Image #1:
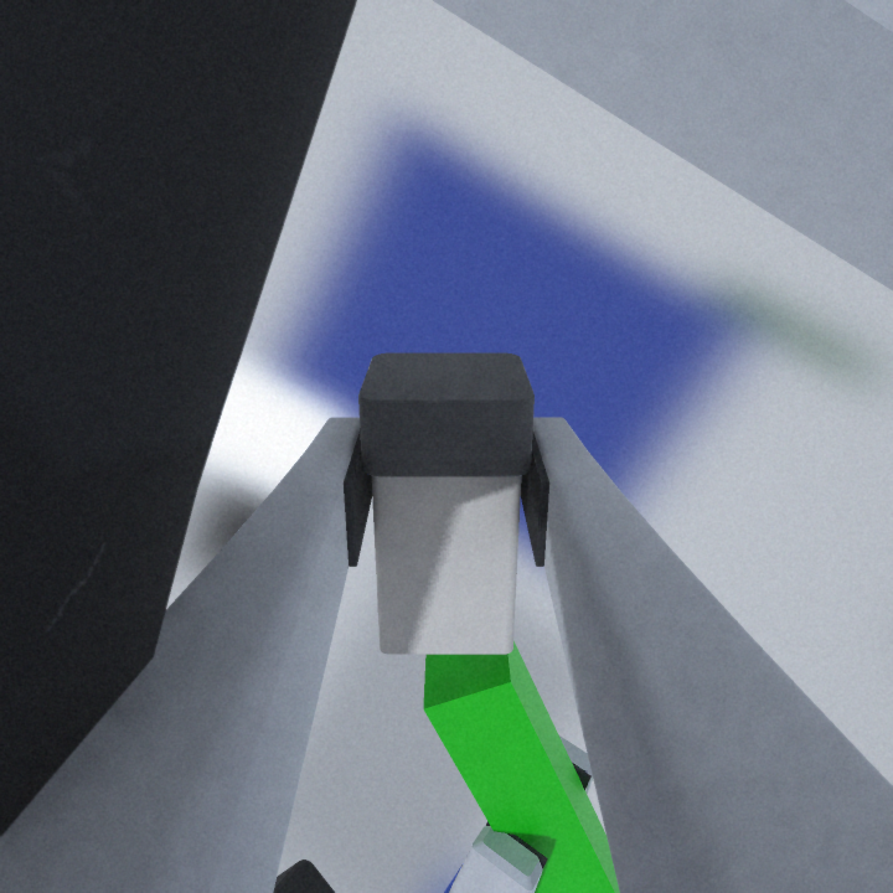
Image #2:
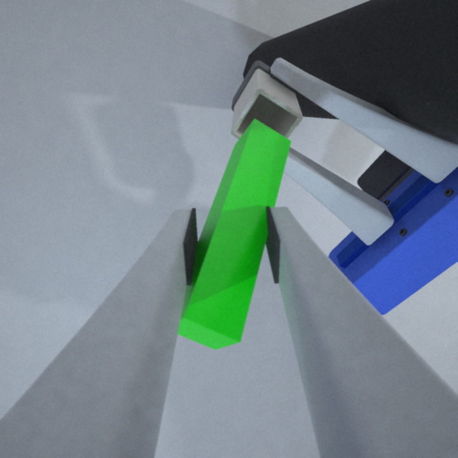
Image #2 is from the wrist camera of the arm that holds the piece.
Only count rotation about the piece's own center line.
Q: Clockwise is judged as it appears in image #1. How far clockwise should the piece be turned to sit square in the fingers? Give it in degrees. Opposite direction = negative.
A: +28

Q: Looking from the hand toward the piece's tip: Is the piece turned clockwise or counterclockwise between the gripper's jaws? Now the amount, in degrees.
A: Clockwise, 28°
